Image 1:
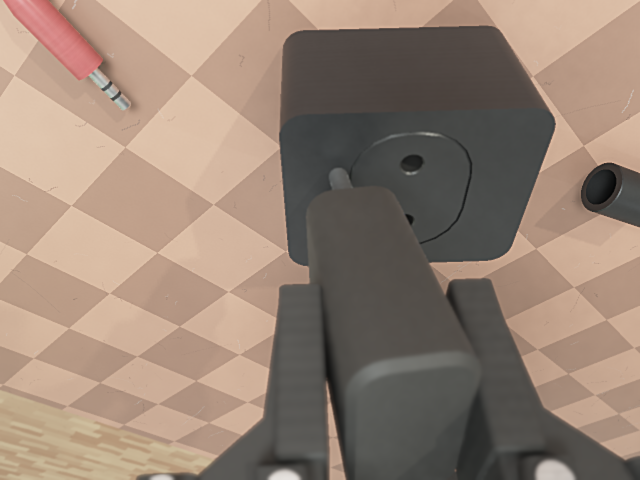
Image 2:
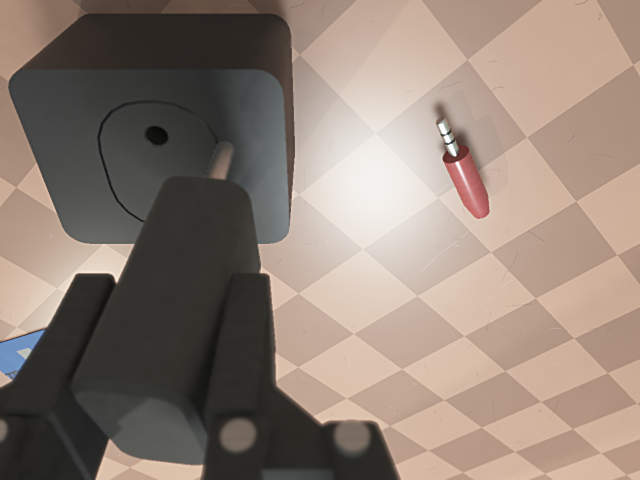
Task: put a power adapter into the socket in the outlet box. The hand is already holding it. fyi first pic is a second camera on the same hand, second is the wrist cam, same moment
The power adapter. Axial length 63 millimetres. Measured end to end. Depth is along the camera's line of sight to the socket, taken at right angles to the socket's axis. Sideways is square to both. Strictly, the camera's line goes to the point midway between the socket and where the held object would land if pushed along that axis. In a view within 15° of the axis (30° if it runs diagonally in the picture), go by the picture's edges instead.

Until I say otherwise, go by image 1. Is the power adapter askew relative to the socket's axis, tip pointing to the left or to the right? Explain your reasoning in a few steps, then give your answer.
Tip at (337, 209)
50 mm back along its center line: (388, 368)
If it were straight, that would be at (353, 399)
The difference has a component of 41.3 px to the right
At about 5.78 px/mm, that's 41.3 / 5.78 = 7.1 mm
Its tail end leans asin(7.1 / 50) = 8° that way, so its tip points to the left
Final answer: Left

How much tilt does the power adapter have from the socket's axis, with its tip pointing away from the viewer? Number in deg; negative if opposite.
9

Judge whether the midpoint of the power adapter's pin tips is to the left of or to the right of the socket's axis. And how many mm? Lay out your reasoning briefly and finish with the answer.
Tip at (337, 209), socket at (407, 195)
Gap along the axis ≈ 4.0 mm
Pushed straight in, it lands at (337, 198)
Its miss has a component of 70.3 px to the left
Scale that way ≈ 4.02 px/mm
Offset = 70.3 / 4.02 = 17.5 mm
Final answer: Left, 17.5 mm

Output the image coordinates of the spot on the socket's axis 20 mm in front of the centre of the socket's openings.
(420, 254)

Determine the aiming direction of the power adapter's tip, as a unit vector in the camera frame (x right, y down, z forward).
[-0.14, -0.58, 0.80]

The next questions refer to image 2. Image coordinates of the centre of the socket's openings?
(164, 170)

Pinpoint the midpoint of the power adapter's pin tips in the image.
(232, 177)

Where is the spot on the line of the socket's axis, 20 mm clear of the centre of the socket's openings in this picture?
(143, 218)

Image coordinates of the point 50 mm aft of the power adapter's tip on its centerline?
(171, 362)

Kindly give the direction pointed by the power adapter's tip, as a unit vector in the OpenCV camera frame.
[0.11, -0.75, 0.65]

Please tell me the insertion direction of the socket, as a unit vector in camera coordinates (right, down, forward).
[0.00, -0.63, 0.77]

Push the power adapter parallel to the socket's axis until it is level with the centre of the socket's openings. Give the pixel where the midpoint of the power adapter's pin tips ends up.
(234, 169)

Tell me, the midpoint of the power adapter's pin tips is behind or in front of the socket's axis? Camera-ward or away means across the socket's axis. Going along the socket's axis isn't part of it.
In front
